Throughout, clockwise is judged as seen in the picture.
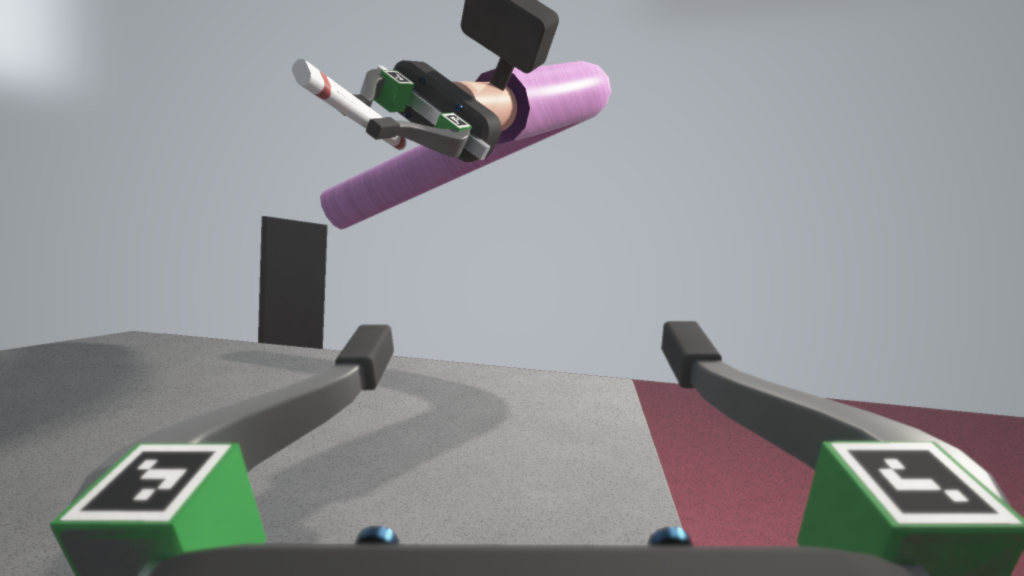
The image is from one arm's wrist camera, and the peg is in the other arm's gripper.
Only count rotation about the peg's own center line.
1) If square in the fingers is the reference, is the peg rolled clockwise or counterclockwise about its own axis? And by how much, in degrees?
23° clockwise

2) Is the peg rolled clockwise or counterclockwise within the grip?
Clockwise

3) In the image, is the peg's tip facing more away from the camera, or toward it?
Toward
